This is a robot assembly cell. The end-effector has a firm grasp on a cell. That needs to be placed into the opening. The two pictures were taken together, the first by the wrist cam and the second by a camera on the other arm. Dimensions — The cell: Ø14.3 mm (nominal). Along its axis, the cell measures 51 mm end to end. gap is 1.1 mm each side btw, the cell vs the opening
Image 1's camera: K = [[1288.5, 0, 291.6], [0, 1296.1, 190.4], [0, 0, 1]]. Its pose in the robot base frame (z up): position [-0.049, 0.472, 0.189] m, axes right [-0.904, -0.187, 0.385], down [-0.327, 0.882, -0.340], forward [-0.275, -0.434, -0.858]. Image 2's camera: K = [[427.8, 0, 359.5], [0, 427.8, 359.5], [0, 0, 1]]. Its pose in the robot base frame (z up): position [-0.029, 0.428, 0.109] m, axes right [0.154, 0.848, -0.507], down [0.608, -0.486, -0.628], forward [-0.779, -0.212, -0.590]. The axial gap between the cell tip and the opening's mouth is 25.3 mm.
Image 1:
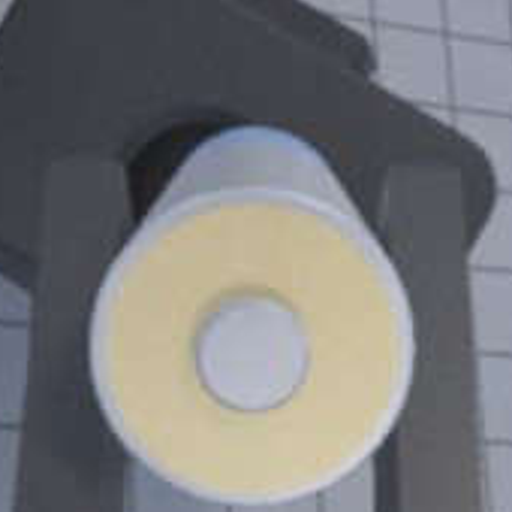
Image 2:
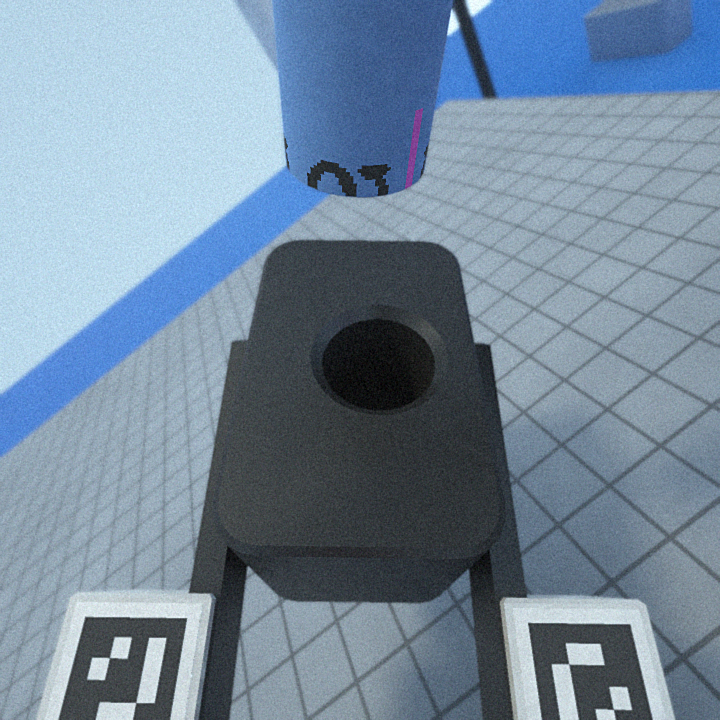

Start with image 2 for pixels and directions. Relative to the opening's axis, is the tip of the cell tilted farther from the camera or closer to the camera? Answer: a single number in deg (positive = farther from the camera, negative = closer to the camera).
-4

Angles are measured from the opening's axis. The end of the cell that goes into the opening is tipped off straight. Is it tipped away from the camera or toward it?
toward

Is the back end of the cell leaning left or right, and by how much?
Right, 2°

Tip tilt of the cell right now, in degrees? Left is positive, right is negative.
+2°

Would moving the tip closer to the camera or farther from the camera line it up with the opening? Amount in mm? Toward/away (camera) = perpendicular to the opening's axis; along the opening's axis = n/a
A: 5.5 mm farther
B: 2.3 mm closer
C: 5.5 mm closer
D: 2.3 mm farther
C

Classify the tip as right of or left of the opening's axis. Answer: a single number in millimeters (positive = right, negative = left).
-3.5

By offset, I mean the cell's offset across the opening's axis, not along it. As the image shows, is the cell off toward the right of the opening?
No
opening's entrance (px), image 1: [198, 202]
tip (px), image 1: [254, 214]
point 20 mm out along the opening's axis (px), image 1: [181, 212]
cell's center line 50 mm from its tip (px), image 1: [252, 351]
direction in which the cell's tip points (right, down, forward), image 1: [-0.03, -0.10, 0.99]
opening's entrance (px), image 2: [379, 354]
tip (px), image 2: [355, 164]
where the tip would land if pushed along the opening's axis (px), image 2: [355, 325]
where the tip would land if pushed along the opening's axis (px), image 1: [262, 201]

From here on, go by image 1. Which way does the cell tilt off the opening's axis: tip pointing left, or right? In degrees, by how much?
left, 2°

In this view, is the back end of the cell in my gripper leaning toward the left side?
No
